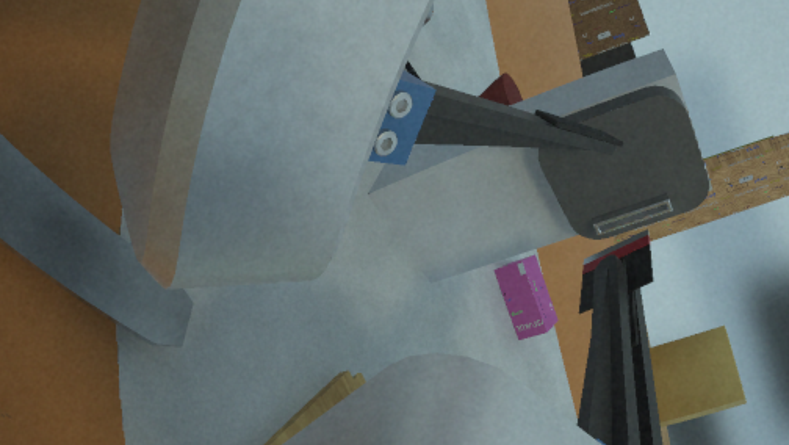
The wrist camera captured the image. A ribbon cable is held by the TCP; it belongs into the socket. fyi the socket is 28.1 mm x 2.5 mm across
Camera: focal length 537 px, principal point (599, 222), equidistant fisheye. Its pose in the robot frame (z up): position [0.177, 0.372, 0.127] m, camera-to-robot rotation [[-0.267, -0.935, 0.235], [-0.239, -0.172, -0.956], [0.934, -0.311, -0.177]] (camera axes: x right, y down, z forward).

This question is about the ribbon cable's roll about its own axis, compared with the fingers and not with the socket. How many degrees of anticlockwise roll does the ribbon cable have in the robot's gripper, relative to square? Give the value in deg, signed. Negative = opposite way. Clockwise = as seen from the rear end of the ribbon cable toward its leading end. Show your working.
Across its leading end, its midline runs from (584, 260) to (648, 230)
Square in the fingers, that would run from (588, 264) to (645, 225)
So it's rolled about 9° clockwise
So: -9

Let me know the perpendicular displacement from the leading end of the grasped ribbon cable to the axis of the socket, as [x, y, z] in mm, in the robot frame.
[-1.7, -1.9, 7.3]

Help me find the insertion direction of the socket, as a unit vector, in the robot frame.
[0.75, -0.67, 0.00]

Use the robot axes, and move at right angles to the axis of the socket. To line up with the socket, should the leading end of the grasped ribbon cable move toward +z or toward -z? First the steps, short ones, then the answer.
Move to the right ≈ 7.7 mm, along [-0.15, -0.17, 0.97]
Move away from the viewer ≈ 0.8 mm, along [-0.65, -0.73, -0.23]
z: 7.7 × 0.97 + 0.8 × -0.23 = 7.3 mm
So: +z

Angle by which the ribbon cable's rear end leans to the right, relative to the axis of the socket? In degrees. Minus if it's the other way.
-3

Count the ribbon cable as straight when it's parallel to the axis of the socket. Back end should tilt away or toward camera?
away

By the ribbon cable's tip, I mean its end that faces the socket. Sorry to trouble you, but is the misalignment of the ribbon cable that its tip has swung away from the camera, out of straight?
Yes

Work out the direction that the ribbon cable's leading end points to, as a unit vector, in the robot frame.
[0.65, -0.76, 0.03]

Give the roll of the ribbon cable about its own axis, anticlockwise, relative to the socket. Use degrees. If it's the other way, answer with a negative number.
+9

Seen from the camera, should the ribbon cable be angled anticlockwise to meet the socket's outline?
No

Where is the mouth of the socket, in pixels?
(633, 218)

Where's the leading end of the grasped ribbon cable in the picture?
(616, 245)

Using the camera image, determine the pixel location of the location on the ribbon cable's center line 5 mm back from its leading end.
(615, 252)

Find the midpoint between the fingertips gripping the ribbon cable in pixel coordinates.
(616, 270)

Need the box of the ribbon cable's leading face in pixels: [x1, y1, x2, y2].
[584, 228, 649, 261]

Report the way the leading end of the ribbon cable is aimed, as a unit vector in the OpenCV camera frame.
[0.03, -0.49, 0.87]

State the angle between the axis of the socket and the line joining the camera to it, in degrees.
36 degrees

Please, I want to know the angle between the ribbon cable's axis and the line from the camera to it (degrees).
32 degrees

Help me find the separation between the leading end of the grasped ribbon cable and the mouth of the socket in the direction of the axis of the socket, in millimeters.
16.5 mm

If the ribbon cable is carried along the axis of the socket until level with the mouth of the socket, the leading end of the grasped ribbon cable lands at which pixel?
(613, 219)

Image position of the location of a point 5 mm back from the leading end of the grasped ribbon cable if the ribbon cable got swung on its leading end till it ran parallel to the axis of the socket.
(616, 254)
